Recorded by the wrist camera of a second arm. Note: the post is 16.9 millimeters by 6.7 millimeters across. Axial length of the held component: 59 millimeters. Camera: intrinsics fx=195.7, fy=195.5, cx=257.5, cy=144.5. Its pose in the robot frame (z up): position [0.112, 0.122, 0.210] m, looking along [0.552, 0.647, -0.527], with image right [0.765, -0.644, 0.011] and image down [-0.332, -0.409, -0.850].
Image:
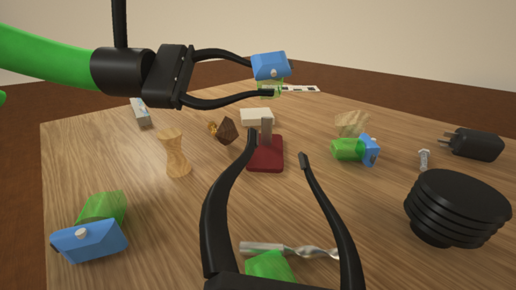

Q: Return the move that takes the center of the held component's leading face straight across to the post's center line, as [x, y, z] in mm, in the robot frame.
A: [-2.0, 0.3, 0.0]
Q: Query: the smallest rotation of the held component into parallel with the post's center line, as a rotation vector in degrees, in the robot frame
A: [-24, 23, 0]
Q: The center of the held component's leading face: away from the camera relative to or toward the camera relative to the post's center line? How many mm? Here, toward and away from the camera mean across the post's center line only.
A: Unclear from this view: somewhere between 4.0 mm toward and 12.0 mm away. I'd look again from closer, or from another side.
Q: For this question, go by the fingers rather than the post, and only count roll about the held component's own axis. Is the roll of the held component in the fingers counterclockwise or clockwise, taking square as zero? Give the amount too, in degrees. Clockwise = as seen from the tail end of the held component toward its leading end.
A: 14 degrees counterclockwise
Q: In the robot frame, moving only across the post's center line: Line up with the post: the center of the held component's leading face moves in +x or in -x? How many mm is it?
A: 2.0 mm -x
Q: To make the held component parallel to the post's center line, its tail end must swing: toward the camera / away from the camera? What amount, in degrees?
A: 33 degrees away
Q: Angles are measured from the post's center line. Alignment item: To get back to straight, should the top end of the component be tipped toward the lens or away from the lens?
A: The top end should be tipped 33° away from the lens.
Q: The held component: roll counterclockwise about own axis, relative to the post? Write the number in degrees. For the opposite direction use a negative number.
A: 14
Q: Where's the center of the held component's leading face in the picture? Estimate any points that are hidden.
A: x=269, y=93
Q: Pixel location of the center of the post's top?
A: x=267, y=117
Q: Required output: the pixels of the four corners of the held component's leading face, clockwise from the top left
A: x=258, y=90, x=277, y=87, x=280, y=97, x=260, y=100
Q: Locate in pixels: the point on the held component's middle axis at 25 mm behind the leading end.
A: x=269, y=80
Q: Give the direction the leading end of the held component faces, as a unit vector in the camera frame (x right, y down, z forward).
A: [0.02, 0.43, 0.90]
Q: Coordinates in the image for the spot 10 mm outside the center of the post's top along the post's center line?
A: x=267, y=110
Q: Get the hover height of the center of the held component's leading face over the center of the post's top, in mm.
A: 34.3
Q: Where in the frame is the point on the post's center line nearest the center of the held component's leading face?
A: x=267, y=94
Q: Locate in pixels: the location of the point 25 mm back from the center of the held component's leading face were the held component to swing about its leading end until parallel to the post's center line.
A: x=270, y=74
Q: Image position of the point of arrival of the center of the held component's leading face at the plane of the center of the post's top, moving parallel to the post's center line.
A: x=268, y=117
